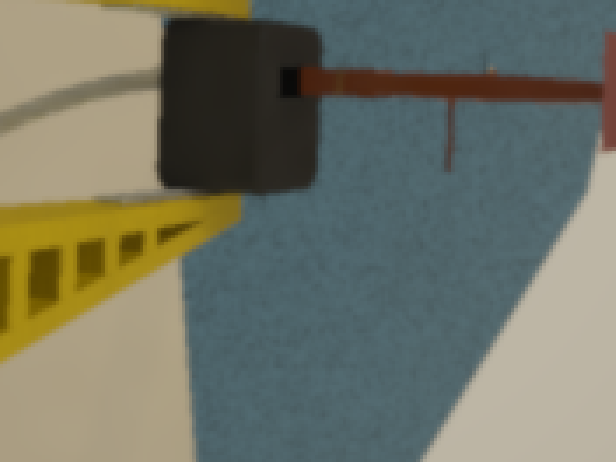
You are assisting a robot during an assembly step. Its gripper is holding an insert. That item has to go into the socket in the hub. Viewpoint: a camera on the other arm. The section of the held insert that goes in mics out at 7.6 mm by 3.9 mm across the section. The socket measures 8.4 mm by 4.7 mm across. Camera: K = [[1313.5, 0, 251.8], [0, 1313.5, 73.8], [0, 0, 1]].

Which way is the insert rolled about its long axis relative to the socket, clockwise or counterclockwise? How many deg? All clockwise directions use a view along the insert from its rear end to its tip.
Hard to tell from this view: probably between 23° clockwise and 8° counterclockwise. A closer look or another angle would help.

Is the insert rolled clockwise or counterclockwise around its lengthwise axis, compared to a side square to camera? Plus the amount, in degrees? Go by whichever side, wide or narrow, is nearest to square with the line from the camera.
Unclear from this view: probably between 10° clockwise and 22° counterclockwise. A closer look or another angle would help.

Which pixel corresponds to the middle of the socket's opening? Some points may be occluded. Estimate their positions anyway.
(291, 81)

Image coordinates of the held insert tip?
(310, 81)

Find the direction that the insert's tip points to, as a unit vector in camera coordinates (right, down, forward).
[-0.91, -0.03, 0.42]

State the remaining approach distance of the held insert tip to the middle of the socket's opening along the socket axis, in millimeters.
3 mm

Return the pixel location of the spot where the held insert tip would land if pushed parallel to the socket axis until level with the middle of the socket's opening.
(291, 80)

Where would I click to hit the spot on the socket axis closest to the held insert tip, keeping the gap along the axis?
(310, 82)
